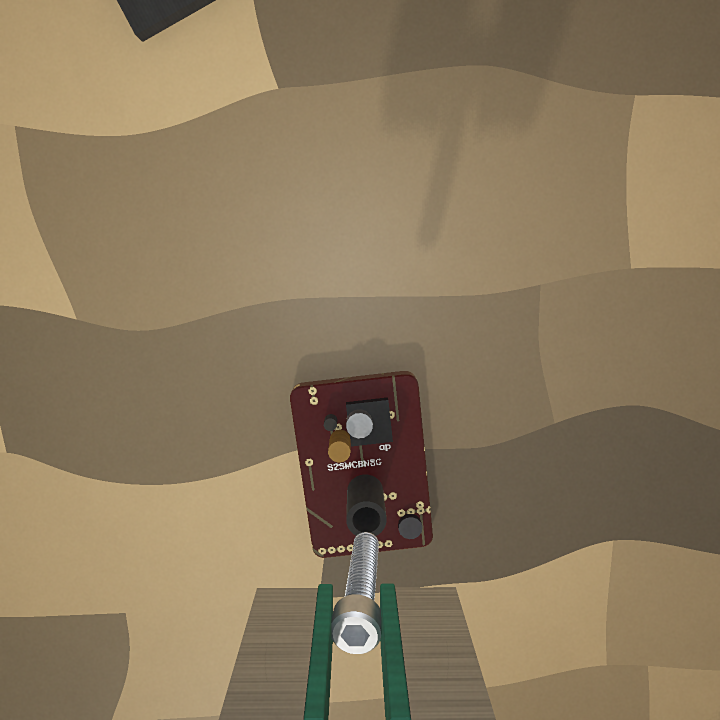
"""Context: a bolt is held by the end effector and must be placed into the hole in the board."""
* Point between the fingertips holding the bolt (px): (356, 607)
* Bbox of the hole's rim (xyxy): [352, 507, 380, 532]
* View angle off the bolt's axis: 35°
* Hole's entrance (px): (366, 520)
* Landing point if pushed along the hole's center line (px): (364, 503)
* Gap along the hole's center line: 16 mm
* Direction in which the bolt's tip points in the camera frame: [0.09, -0.26, 0.96]
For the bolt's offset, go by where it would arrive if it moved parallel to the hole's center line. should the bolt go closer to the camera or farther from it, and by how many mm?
farther from the camera, 4 mm
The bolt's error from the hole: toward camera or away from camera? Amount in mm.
Toward camera, 4 mm.
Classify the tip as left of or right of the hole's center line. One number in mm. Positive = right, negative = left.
0
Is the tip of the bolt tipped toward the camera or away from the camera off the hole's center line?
Toward
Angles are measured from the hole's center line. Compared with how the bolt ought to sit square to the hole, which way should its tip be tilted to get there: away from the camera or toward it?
Away from the camera
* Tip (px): (366, 542)
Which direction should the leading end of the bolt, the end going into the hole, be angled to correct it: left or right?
left
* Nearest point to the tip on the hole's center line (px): (368, 561)
